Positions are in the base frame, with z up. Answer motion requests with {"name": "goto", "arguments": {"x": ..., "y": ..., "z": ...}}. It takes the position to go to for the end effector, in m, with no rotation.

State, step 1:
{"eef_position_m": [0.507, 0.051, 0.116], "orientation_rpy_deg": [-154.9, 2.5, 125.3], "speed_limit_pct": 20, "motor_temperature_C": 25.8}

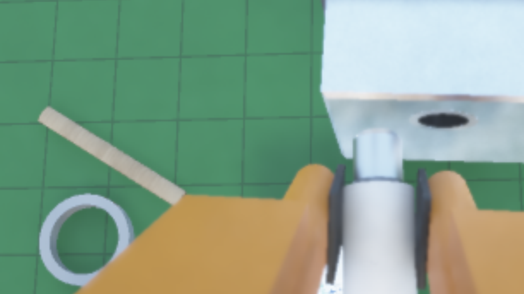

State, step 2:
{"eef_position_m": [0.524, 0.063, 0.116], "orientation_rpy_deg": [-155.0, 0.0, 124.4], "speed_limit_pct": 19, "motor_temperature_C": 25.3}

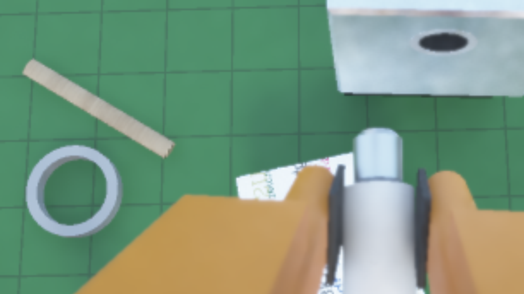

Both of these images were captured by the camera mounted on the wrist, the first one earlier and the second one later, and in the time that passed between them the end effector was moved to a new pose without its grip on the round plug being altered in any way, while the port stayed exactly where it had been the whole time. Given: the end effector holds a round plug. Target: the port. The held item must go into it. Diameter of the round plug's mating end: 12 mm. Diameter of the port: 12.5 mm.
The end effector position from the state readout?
[0.524, 0.063, 0.116]

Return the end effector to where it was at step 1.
{"name": "goto", "arguments": {"x": 0.507, "y": 0.051, "z": 0.116}}
